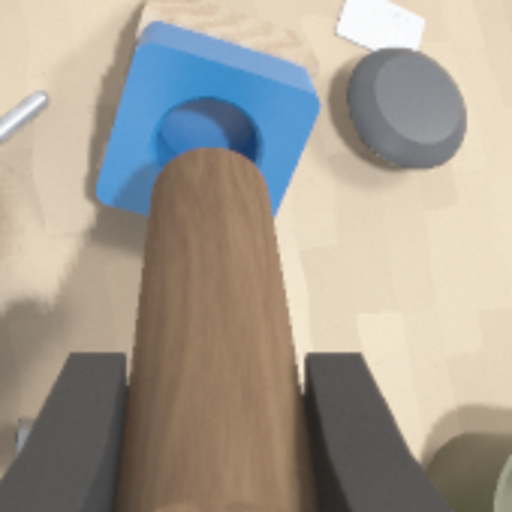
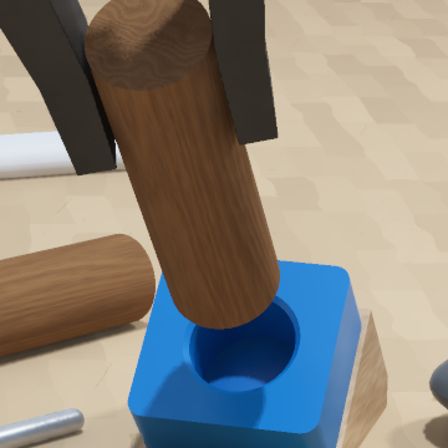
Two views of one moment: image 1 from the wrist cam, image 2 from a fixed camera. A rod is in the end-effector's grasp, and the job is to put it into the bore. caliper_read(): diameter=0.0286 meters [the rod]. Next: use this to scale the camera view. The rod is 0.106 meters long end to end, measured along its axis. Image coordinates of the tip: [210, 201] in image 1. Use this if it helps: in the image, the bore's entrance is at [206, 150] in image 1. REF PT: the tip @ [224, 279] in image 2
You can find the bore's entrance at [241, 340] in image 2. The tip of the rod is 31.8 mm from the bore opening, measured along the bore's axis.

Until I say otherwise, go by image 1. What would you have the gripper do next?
Shift the rod 1.1 mm left. Then guide it straight in.
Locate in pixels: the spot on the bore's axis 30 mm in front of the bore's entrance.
[205, 197]
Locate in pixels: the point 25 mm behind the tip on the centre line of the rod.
[211, 253]
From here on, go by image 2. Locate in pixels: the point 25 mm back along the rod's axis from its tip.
[208, 229]
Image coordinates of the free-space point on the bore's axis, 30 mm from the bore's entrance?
[221, 284]
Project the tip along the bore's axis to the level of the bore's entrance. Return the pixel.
[245, 339]
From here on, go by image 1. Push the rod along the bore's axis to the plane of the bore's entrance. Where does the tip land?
[210, 150]
